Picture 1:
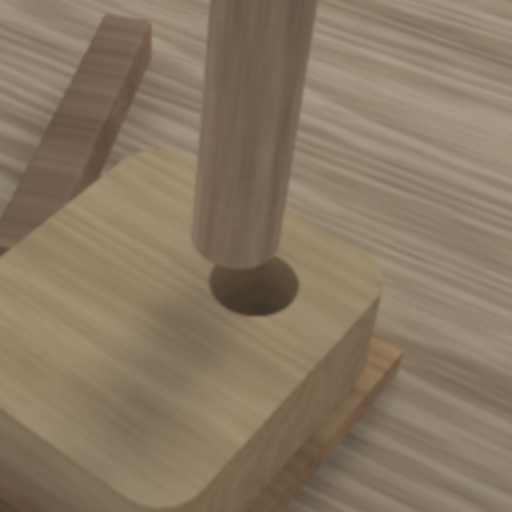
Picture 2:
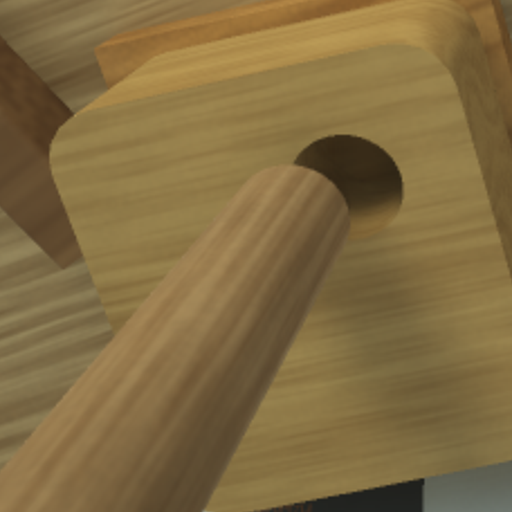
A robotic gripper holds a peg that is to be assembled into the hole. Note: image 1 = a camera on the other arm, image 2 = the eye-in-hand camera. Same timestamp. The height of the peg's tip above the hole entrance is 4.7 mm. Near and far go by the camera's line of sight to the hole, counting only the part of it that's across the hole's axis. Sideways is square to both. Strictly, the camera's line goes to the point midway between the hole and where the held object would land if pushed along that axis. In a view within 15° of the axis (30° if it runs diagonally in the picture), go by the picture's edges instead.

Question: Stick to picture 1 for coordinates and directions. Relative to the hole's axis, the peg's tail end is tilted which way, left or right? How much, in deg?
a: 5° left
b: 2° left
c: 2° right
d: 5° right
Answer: c

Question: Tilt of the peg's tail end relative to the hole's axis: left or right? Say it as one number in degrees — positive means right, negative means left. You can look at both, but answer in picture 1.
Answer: 2

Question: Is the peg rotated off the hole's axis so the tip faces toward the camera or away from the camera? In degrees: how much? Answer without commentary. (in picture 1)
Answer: Toward, 1°

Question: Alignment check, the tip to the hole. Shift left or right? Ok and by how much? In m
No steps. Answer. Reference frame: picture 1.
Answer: Right, 0.0029 m

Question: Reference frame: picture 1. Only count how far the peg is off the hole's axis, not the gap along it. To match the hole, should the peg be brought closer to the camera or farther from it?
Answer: Closer

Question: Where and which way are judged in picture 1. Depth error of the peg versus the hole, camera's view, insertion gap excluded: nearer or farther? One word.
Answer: farther
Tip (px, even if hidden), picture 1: (234, 242)
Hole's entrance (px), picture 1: (253, 282)
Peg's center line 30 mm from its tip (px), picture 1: (258, 42)
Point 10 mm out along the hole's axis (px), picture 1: (259, 227)
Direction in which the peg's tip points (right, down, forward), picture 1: [-0.04, 0.69, 0.72]
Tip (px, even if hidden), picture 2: (294, 216)
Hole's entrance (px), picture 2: (346, 188)
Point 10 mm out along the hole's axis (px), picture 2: (315, 242)
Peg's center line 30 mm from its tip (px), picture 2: (137, 446)
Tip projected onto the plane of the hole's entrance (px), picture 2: (309, 191)
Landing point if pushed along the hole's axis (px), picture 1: (232, 267)
